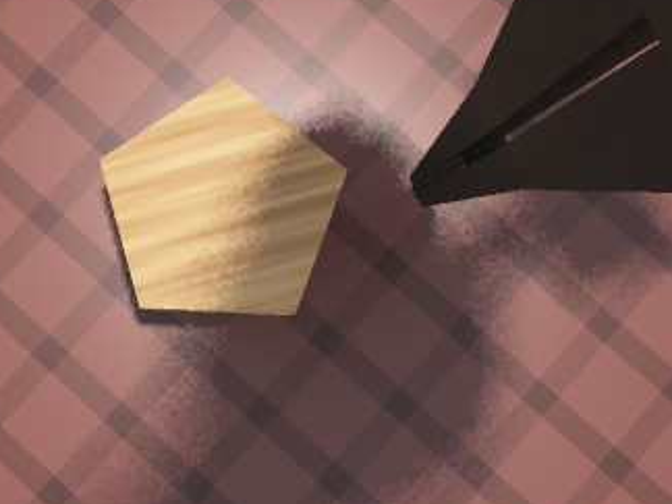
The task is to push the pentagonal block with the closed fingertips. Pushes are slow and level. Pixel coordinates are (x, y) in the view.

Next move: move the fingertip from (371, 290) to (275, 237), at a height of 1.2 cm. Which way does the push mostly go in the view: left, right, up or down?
left

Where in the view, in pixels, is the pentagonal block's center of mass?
(221, 211)

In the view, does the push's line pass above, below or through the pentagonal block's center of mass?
Through it

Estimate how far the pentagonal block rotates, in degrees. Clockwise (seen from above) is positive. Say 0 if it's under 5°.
0
